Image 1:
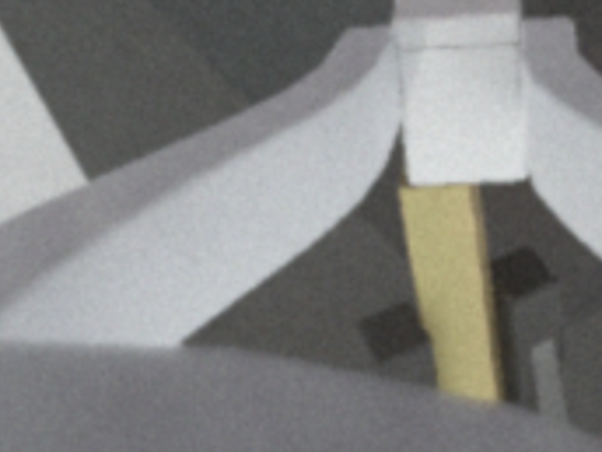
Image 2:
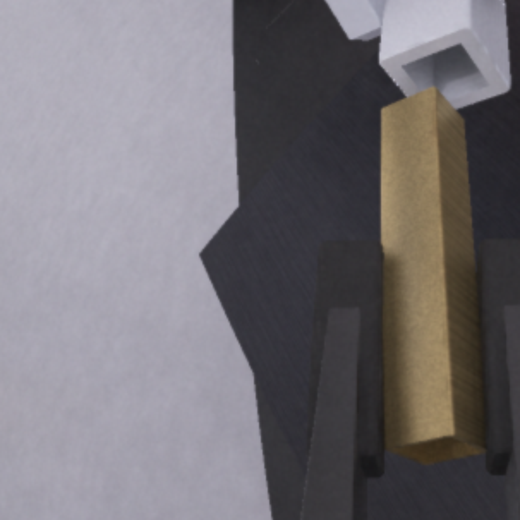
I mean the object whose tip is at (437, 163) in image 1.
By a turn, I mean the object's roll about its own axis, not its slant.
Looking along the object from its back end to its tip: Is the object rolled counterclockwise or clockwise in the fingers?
counterclockwise

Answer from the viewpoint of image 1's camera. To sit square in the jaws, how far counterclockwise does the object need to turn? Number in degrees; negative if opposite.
30.2

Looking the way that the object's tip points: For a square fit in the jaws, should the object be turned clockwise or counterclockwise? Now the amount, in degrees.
30.2° clockwise
